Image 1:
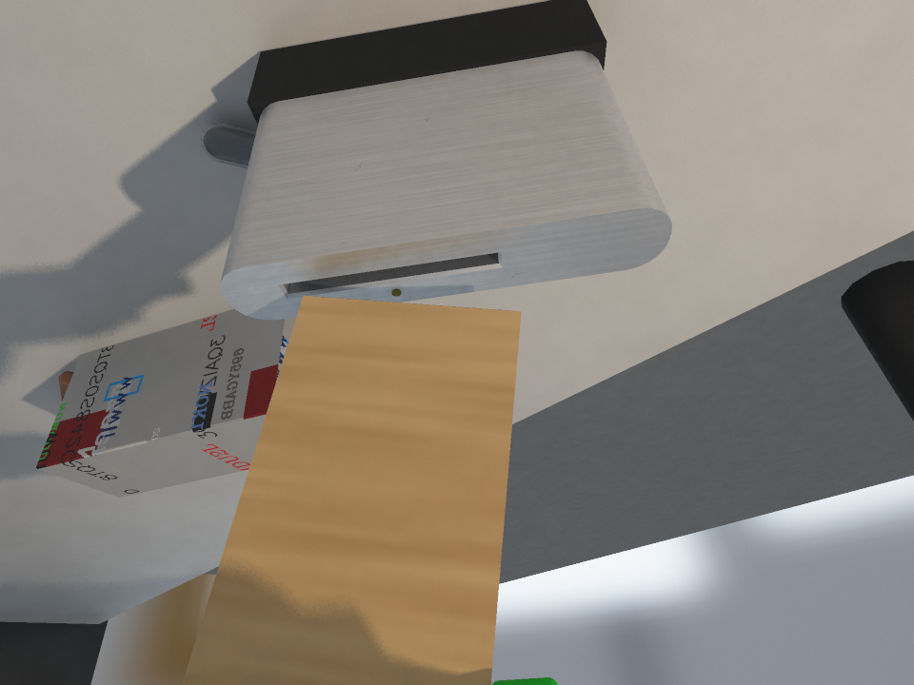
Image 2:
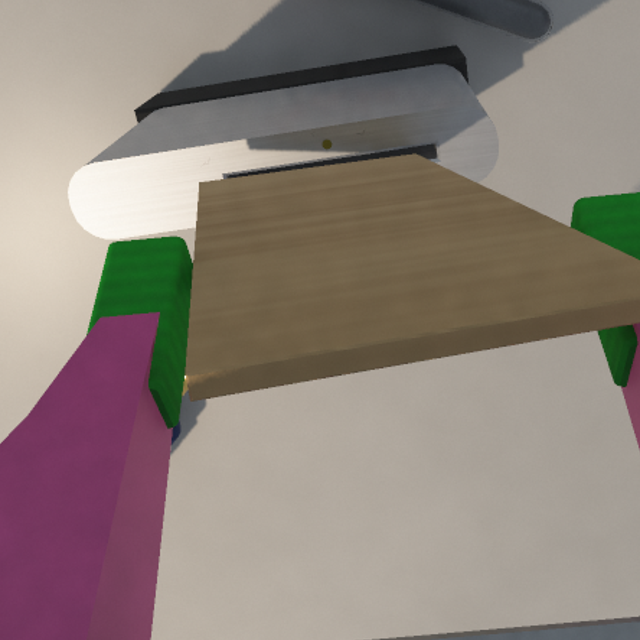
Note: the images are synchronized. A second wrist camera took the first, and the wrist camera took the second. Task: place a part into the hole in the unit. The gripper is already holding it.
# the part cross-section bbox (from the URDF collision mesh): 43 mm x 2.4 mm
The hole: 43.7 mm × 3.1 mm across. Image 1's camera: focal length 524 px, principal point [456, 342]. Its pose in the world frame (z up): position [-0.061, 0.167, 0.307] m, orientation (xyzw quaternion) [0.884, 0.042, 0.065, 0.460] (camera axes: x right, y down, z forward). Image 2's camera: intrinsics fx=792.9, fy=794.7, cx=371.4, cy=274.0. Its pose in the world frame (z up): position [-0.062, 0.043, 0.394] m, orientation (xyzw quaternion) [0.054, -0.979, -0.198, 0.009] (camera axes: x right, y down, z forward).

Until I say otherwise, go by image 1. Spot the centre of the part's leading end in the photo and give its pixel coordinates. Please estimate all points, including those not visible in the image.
[410, 305]

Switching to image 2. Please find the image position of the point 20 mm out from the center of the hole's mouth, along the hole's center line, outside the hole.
[325, 196]

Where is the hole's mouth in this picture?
[331, 167]

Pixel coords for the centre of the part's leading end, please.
[310, 173]

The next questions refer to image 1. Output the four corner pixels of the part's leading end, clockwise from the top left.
[303, 294], [521, 310], [520, 317], [307, 301]

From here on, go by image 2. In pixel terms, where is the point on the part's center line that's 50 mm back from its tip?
[354, 224]

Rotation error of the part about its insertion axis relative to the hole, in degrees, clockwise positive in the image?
+4

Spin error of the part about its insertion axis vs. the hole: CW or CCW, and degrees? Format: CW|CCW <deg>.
CW 4

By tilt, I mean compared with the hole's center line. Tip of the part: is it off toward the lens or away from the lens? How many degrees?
Away from the lens, 10°

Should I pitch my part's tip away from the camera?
No.

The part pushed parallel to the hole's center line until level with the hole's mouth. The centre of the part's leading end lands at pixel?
[313, 163]

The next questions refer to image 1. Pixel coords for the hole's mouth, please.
[390, 276]

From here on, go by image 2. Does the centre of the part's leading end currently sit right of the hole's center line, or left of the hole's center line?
Left

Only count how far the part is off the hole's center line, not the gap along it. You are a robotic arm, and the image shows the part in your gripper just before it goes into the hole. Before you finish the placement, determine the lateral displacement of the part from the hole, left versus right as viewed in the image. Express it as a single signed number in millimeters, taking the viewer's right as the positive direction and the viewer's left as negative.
-3.8 mm

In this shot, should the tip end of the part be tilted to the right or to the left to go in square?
It should be tilted to the right.

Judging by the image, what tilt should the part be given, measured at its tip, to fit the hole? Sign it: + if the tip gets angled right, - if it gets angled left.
9°

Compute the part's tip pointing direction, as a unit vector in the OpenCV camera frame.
[-0.19, -0.26, 0.95]

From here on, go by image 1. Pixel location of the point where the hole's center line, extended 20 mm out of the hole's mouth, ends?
[391, 359]

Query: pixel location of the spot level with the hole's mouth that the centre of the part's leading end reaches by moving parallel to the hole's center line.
[409, 278]

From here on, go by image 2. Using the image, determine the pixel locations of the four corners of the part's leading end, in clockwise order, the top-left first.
[199, 182], [415, 153], [416, 165], [201, 194]

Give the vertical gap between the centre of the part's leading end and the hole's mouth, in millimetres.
7.2 mm
